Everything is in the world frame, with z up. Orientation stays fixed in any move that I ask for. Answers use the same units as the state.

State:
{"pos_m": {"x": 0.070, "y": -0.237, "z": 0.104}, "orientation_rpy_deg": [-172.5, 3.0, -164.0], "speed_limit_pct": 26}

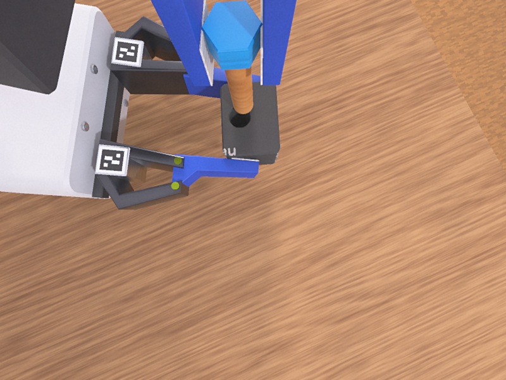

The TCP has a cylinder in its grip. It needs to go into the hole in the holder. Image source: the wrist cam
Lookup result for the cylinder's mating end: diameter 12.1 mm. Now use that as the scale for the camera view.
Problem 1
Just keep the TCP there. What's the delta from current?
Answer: {"x": 0.000, "y": 0.000, "z": 0.000}
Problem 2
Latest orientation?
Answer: [-172.5, 3.0, -164.0]
